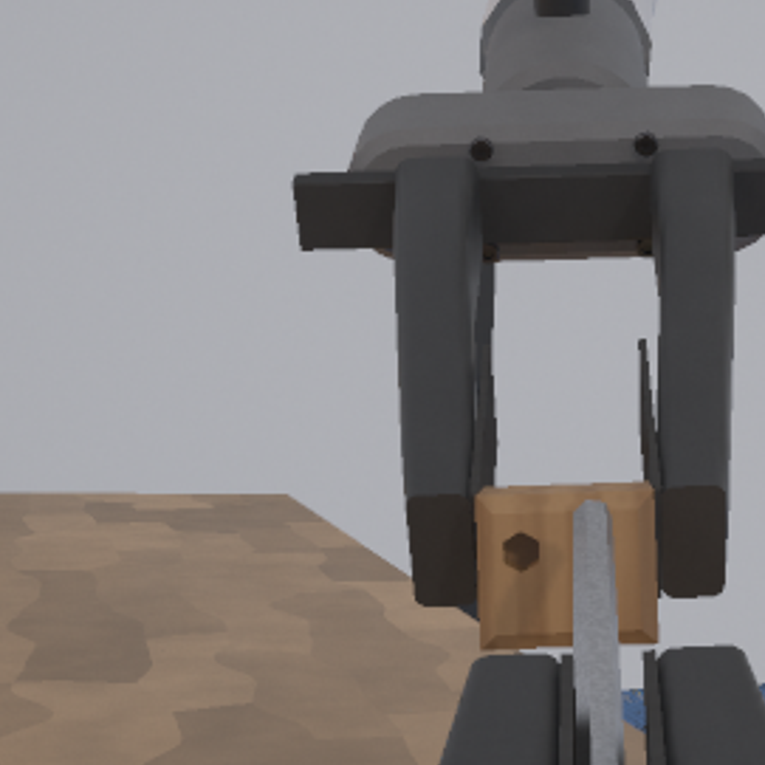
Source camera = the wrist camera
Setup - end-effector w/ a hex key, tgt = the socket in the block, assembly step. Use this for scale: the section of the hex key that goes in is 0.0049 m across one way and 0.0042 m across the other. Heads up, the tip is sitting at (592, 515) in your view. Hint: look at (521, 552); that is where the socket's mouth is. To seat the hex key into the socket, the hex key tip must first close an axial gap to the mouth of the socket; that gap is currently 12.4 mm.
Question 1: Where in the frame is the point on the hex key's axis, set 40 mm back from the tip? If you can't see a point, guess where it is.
(598, 706)
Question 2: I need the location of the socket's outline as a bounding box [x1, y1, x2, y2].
[503, 532, 539, 571]
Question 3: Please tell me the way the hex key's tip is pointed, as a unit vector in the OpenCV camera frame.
[-0.02, -0.35, 0.94]
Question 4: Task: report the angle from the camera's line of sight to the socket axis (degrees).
6.5°
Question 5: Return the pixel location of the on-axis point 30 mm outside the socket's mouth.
(509, 580)
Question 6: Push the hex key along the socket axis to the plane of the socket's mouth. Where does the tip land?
(592, 507)
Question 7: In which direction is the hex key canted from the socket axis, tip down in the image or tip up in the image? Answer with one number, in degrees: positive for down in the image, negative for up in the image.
-23.3
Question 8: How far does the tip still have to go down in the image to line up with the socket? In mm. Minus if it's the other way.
5.8
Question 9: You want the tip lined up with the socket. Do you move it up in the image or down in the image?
down
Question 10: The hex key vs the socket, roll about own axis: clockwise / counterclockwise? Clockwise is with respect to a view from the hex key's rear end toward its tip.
counterclockwise
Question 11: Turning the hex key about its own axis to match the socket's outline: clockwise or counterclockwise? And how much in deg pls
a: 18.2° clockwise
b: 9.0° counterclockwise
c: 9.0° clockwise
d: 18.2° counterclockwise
a
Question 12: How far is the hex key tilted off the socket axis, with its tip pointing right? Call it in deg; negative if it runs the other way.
-0.7
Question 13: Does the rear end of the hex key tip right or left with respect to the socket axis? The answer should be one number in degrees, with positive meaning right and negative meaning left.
0.7
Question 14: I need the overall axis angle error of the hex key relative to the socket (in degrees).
23.3°
